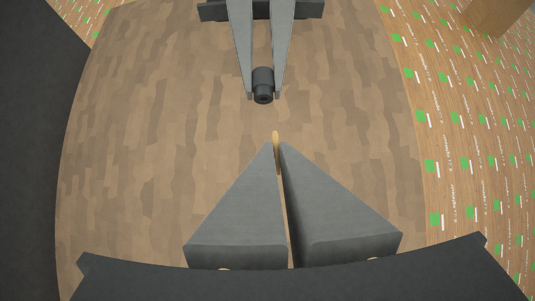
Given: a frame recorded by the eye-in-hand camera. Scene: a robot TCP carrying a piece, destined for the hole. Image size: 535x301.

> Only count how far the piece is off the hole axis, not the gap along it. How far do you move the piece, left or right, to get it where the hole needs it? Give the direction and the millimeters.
7 mm left
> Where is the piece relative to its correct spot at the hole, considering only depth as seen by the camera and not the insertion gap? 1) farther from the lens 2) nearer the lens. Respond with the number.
1
